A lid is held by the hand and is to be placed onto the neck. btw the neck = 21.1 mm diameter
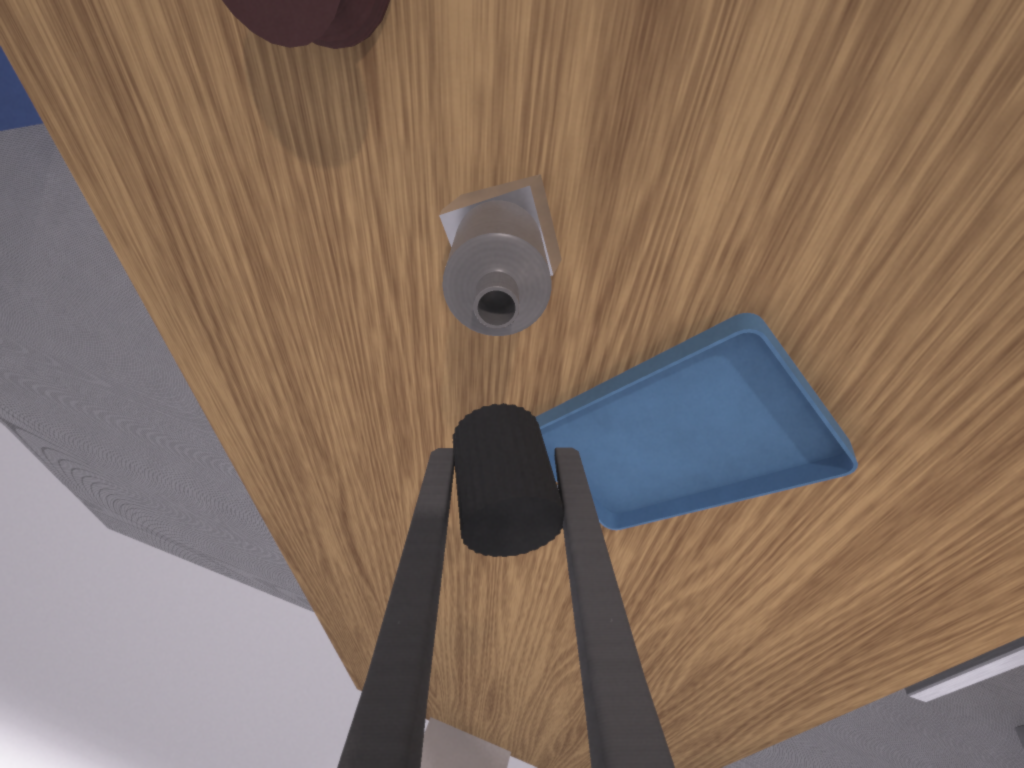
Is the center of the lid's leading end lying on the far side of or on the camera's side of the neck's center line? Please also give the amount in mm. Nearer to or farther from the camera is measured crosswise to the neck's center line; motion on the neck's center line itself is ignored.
2.6 mm to the far side

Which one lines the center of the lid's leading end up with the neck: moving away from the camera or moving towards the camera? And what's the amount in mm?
2.6 mm towards
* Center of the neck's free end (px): [496, 308]
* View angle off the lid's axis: 47.2°
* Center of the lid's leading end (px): [496, 435]
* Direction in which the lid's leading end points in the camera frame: [-0.16, -0.64, 0.75]
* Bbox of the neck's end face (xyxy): [474, 287, 518, 328]
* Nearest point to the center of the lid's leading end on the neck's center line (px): [492, 429]

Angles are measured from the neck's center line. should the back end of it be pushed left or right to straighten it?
left

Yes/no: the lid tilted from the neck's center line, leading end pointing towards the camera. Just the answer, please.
Yes

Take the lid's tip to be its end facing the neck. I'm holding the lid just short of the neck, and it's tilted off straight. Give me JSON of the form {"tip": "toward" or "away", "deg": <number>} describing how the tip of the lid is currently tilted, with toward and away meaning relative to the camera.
{"tip": "toward", "deg": 5.3}
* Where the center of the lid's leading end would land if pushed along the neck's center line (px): [499, 313]
